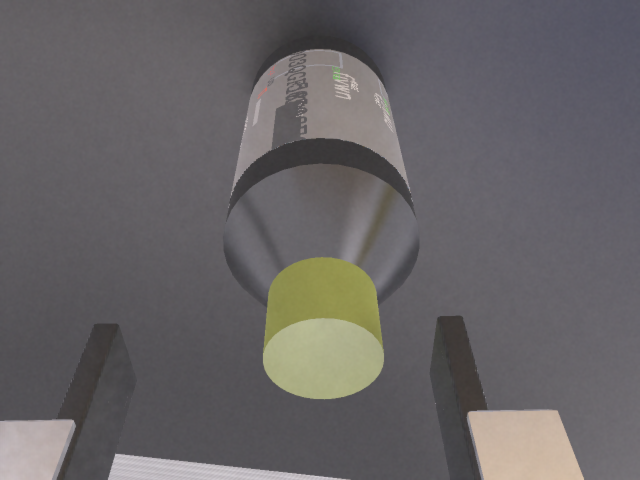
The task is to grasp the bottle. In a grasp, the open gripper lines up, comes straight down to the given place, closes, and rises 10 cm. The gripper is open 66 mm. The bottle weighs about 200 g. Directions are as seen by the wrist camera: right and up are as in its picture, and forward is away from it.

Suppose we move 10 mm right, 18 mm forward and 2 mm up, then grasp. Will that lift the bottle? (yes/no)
yes

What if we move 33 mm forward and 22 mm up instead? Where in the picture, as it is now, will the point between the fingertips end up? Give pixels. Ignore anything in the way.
(288, 248)

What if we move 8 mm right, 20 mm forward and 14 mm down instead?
(318, 392)
